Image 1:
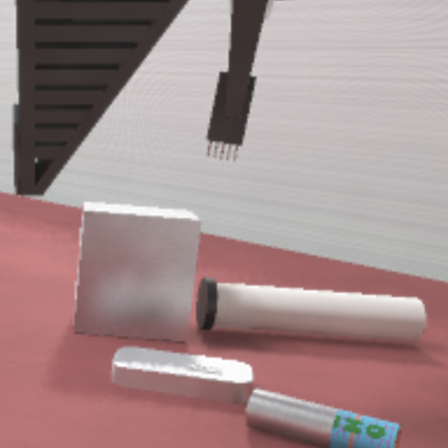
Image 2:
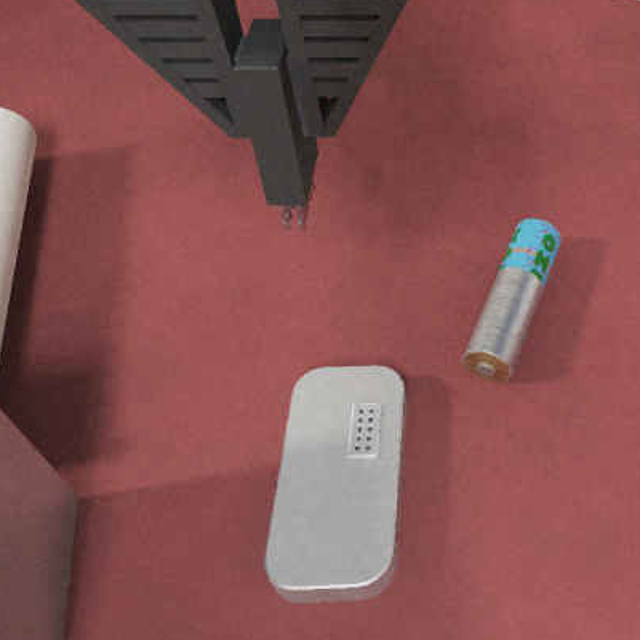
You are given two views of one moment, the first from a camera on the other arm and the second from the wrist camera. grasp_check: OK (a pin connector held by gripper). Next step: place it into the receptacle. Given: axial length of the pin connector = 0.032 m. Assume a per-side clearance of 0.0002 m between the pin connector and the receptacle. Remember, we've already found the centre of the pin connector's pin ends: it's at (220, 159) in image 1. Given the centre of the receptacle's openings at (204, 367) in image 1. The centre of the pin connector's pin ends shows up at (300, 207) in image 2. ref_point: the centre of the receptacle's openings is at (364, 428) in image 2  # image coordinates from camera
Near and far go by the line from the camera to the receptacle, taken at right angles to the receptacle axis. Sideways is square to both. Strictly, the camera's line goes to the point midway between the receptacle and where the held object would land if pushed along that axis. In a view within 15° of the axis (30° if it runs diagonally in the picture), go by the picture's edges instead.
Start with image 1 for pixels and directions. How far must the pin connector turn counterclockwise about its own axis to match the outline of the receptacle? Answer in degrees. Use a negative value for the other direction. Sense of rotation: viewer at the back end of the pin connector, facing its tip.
0
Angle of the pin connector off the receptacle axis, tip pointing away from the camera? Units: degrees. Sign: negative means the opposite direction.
1
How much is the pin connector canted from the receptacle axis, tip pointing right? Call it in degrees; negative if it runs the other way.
-5
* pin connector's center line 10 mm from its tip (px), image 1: (226, 133)
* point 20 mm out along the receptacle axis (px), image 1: (210, 320)
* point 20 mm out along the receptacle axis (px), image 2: (353, 386)
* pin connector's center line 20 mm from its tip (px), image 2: (279, 111)
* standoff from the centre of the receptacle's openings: 84.1 mm
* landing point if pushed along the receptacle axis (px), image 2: (363, 443)
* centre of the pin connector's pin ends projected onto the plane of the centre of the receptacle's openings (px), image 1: (195, 366)
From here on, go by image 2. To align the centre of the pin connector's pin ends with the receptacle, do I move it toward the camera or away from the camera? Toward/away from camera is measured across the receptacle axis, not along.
away
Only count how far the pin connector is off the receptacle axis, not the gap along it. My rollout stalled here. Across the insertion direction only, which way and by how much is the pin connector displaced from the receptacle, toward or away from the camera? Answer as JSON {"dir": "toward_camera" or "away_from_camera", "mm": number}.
{"dir": "toward_camera", "mm": 3.7}
